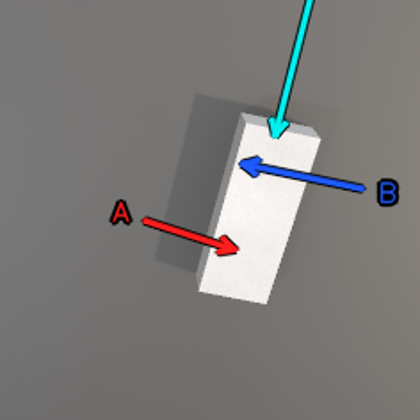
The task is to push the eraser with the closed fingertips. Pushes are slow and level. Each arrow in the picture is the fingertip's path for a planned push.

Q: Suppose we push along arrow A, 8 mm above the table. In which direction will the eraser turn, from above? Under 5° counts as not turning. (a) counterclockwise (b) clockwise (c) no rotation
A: a
